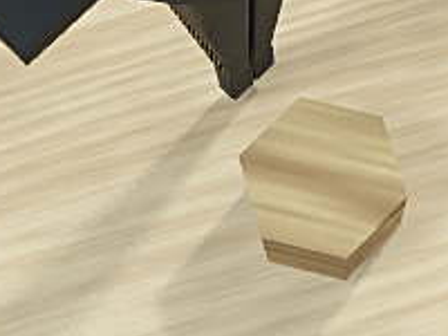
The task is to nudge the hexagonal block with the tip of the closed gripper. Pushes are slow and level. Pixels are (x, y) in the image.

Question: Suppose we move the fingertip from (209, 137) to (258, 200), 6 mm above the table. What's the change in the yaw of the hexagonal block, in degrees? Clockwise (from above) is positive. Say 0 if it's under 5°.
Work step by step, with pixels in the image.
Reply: In the image, it goes mostly down.
The center of mass is at (323, 191). Projected to the push's height, it's at (323, 201).
The push's line passes left of the center of mass.
Pushing down, left of the center of mass, turns it counterclockwise.
Answer: -8
